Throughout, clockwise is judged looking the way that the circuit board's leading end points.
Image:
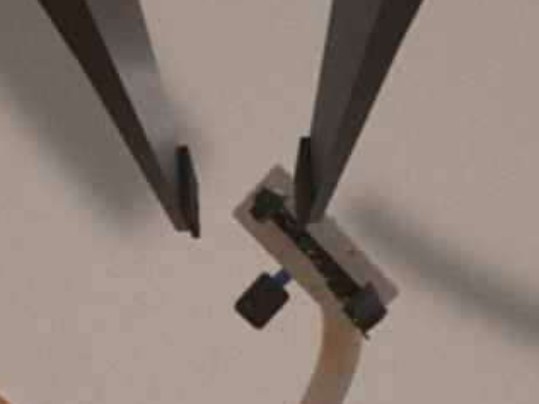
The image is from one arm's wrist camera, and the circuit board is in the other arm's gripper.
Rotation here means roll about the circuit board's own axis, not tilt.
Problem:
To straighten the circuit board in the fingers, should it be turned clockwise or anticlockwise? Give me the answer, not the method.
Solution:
clockwise

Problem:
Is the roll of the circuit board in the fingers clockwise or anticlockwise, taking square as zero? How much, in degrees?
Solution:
anticlockwise, 10°
